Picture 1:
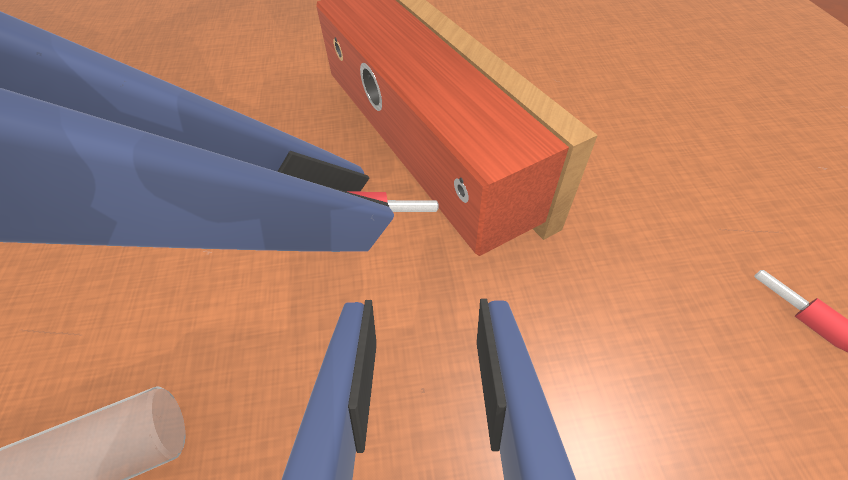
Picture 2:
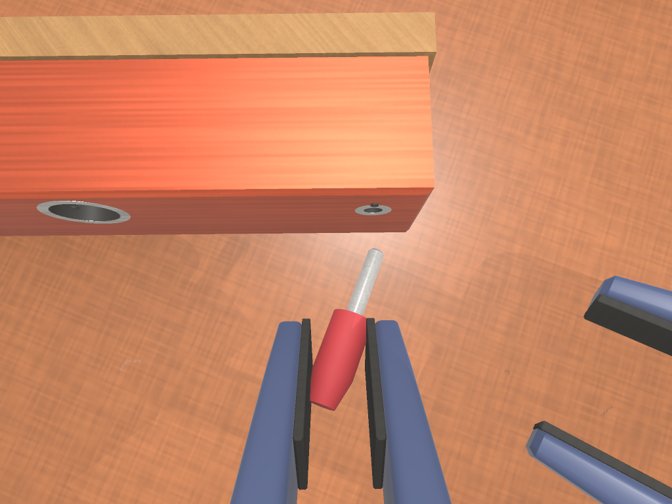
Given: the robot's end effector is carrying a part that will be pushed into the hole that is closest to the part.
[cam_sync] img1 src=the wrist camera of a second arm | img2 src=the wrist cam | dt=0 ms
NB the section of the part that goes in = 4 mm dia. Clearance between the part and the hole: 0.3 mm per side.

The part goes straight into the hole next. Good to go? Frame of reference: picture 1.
No. Swing the part's back end 24° down in the image and 2° towards the camera, pivoting on its tip. Move the part 1.4 mm up in the image and 0.6 mm towards the camera. Then push it straight in.
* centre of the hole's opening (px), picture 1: [461, 190]
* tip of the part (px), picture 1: [437, 206]
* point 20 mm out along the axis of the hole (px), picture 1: [411, 213]
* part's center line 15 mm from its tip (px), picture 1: [394, 206]
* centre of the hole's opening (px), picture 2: [373, 210]
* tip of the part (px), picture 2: [376, 251]
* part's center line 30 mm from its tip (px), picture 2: [335, 366]
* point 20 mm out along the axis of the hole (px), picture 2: [375, 290]
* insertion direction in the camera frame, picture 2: [-0.01, -0.98, 0.19]
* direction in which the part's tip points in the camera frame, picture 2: [0.34, -0.86, 0.38]
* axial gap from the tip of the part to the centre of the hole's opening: 10.1 mm
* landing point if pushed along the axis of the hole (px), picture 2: [375, 211]
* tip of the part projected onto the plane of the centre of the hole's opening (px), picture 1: [462, 194]
